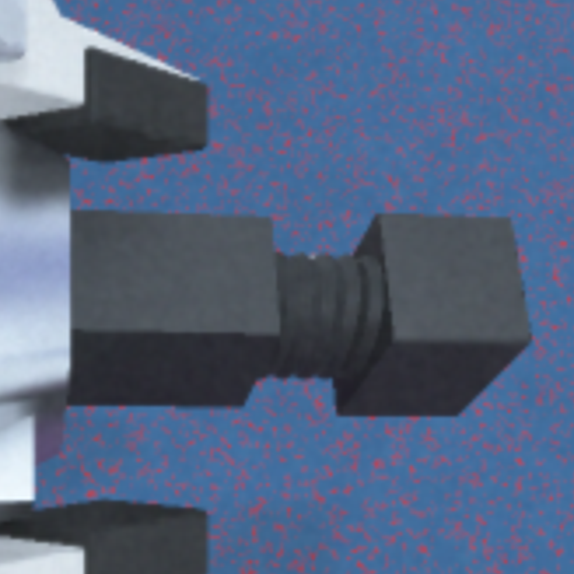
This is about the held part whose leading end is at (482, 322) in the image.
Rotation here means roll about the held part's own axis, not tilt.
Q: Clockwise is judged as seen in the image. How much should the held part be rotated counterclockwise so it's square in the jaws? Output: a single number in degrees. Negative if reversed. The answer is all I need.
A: -23.3
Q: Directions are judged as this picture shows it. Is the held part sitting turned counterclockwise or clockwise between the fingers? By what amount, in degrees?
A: 23.3° counterclockwise
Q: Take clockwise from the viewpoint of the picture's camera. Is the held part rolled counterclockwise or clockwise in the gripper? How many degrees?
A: 23.3° counterclockwise
